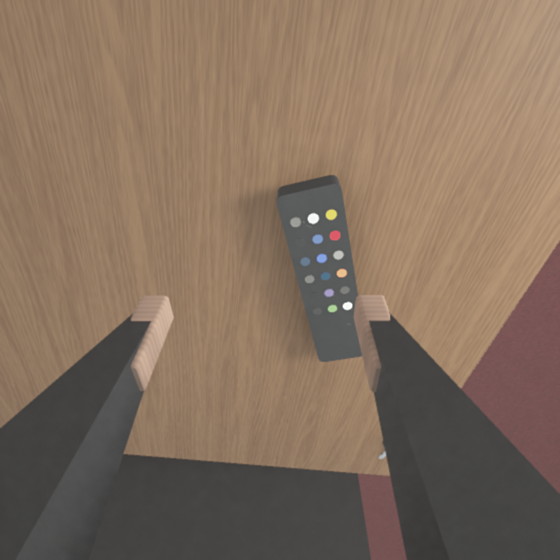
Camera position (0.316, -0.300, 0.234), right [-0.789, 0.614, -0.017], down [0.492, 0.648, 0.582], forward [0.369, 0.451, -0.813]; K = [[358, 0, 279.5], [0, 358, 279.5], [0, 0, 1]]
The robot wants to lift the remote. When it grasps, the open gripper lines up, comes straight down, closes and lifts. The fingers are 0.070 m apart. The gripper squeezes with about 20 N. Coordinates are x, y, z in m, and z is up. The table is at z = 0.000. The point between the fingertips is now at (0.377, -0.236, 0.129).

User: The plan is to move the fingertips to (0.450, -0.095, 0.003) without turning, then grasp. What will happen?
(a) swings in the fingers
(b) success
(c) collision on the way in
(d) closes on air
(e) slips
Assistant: c

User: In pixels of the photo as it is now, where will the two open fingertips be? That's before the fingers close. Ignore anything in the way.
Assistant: (267, 350) and (344, 350)

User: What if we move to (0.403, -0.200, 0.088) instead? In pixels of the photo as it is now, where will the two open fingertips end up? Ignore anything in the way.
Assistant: (208, 321) and (335, 320)

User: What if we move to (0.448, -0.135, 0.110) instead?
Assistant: (222, 438) and (334, 439)

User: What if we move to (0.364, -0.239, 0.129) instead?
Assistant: (187, 285) and (380, 284)

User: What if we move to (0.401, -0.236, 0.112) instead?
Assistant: (144, 307) and (301, 307)
